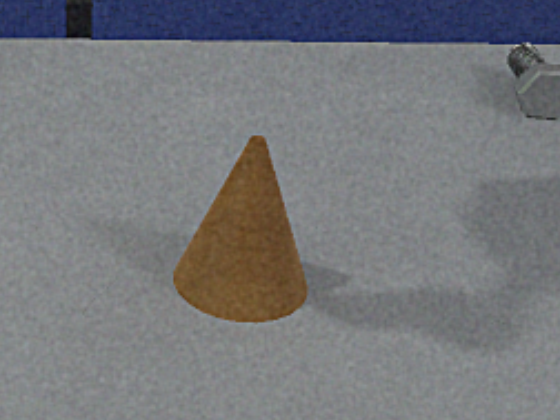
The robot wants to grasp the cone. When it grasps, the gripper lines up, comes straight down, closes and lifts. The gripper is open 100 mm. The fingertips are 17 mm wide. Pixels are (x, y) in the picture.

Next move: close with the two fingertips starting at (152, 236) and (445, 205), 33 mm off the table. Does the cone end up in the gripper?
No.
